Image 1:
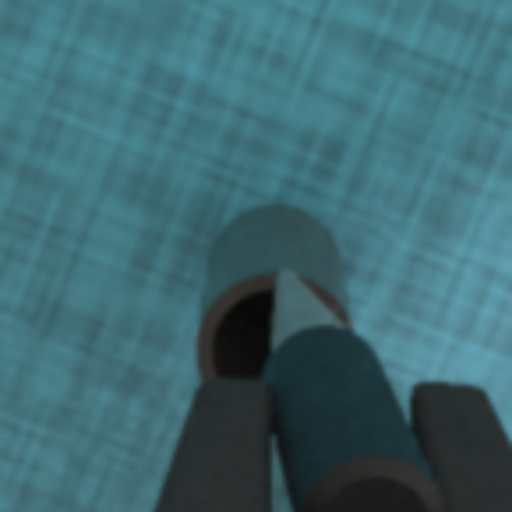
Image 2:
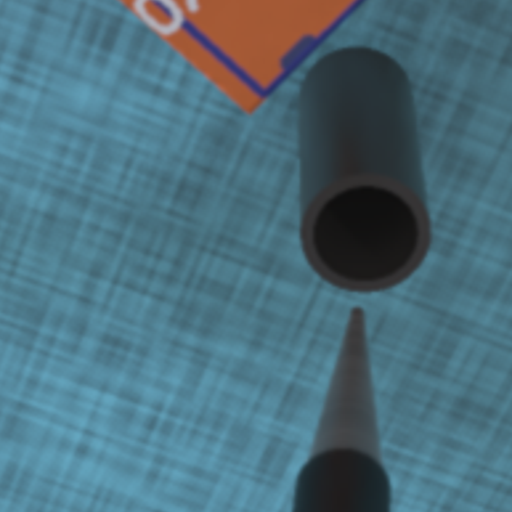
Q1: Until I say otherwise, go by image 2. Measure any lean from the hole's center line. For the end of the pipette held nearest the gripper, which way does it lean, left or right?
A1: left
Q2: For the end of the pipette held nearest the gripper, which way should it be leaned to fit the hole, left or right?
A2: right
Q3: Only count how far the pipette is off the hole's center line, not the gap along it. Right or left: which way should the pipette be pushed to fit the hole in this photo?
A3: It should be pushed to the right.
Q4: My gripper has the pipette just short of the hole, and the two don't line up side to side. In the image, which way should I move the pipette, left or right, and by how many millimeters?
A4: Right, 1.5 mm
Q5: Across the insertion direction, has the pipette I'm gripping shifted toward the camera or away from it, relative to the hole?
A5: It has shifted away from the camera.
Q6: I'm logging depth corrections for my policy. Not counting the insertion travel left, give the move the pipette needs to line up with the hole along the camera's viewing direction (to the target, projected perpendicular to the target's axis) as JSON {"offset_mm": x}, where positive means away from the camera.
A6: {"offset_mm": -7.4}
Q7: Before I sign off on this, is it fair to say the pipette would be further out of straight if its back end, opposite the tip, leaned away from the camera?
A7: No
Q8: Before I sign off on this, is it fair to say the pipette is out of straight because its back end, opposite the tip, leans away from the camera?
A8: No
